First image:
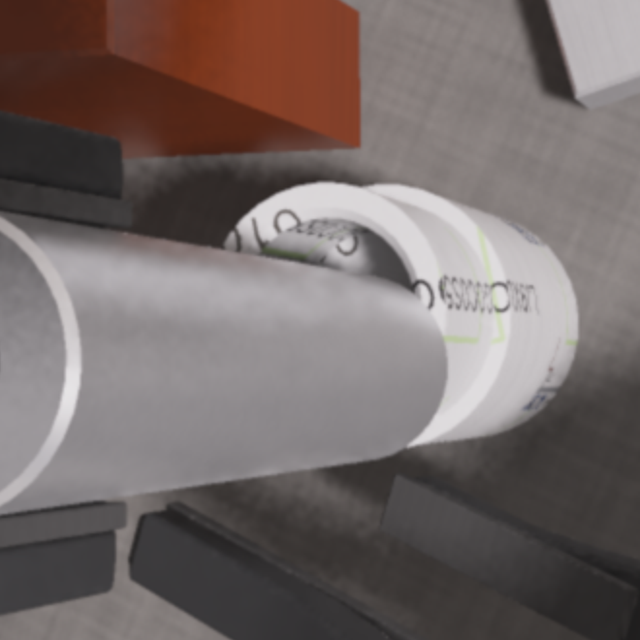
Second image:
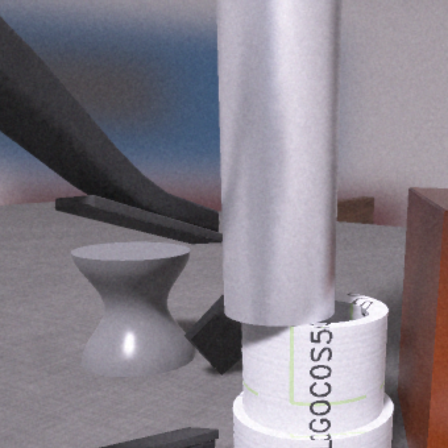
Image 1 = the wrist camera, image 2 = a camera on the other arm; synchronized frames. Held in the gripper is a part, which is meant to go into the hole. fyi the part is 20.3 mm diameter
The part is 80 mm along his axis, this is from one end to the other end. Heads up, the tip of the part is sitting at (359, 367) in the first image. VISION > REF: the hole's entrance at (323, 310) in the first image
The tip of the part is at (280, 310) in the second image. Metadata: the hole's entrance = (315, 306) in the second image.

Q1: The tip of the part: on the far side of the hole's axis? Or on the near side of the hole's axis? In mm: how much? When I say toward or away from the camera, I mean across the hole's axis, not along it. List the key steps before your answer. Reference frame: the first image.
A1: The first image: leading end at (359, 367), hole at (323, 310)
The second image: leading end at (280, 310), hole at (315, 306)
Let g be the gap along the axis, d the offset away from the first image's camera, and s the offset downward in the first image
s ≈ 6.0 mm
In the first image it looks -4.5 mm out along the axis: 0.36 g + 0.93 d - 0.04 s = -4.5
In the second image it looks -0.8 mm out along the axis: 0.97 g + 0.25 d + 0.03 s = -0.8
Solving: g = 0.2 mm, d = -4.7 mm
Answer: Near side, 4.7 mm
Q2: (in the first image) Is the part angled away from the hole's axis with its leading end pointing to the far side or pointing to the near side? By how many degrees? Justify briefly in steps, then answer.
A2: Leading end at (359, 367)
50 mm back along its center line: (148, 365)
If it were straight, that would be at (149, 366)
The difference has a component of 0.5 px to the far side
At about 11.39 px/mm, that's 0.5 / 11.39 = 0.0 mm
Its rear end leans asin(0.0 / 50) = 0° that way
Answer: 0°
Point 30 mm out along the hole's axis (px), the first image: (207, 299)
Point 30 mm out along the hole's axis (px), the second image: (317, 146)
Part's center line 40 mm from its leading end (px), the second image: (280, 81)
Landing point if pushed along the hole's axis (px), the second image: (280, 311)
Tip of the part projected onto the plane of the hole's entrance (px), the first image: (359, 367)
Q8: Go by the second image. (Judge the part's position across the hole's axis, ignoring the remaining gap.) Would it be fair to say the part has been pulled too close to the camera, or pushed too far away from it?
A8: pulled
